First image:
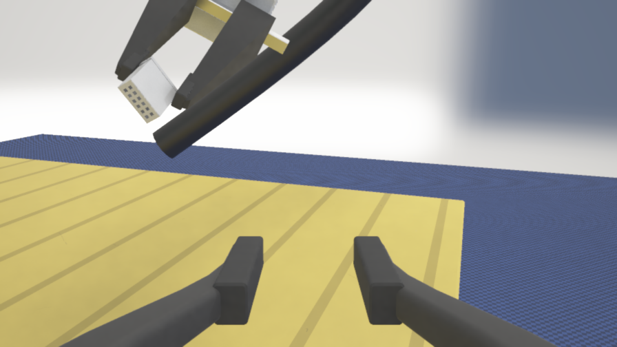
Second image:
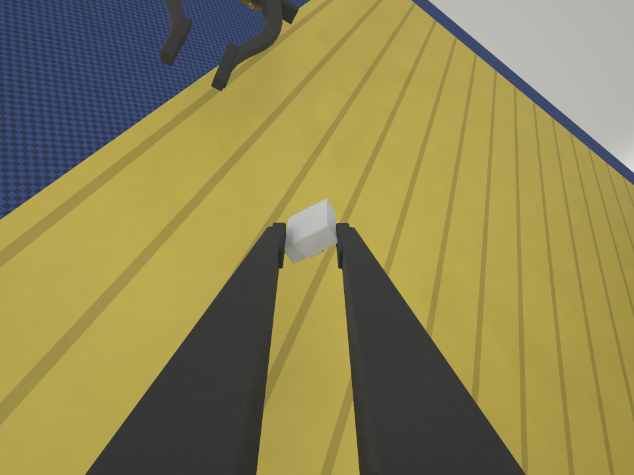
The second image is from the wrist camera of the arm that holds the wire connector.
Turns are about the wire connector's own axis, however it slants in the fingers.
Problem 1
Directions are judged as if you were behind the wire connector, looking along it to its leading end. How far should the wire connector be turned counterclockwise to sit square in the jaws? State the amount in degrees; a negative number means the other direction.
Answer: -31

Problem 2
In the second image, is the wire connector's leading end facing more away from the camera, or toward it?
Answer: Away

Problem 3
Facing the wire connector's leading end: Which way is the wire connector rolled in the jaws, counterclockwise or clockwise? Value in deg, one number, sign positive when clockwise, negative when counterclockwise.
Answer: 31

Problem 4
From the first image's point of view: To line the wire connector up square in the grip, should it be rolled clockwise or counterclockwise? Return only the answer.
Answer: Counterclockwise
